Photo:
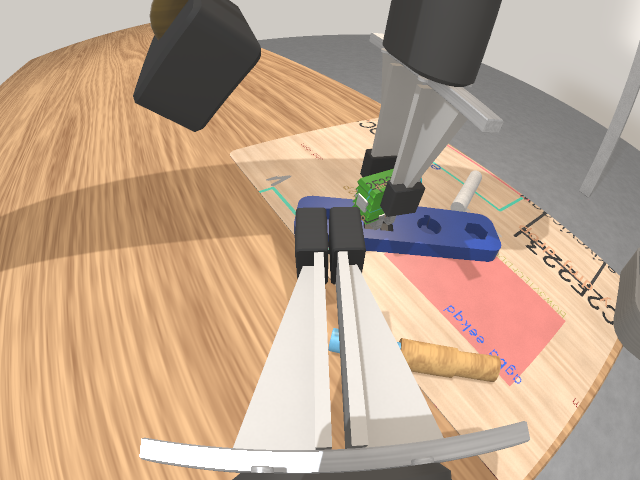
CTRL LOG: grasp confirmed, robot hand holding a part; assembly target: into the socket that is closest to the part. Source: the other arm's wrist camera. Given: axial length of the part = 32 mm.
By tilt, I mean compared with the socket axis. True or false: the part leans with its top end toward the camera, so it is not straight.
True

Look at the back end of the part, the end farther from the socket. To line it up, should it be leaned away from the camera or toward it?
Away

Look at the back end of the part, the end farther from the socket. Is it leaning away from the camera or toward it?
Toward it

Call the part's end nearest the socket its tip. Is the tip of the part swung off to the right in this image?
No.

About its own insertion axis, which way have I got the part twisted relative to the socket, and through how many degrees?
Counterclockwise, through 36 degrees.

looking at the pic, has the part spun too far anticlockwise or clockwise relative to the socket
anticlockwise

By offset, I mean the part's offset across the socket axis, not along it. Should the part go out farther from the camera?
Yes

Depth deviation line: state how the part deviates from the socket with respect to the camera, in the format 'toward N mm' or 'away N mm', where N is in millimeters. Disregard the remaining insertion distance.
toward 9.5 mm

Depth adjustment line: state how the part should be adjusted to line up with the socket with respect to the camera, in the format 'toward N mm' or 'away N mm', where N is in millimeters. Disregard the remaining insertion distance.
away 9.5 mm

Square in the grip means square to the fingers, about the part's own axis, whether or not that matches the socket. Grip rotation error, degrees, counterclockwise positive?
+13°
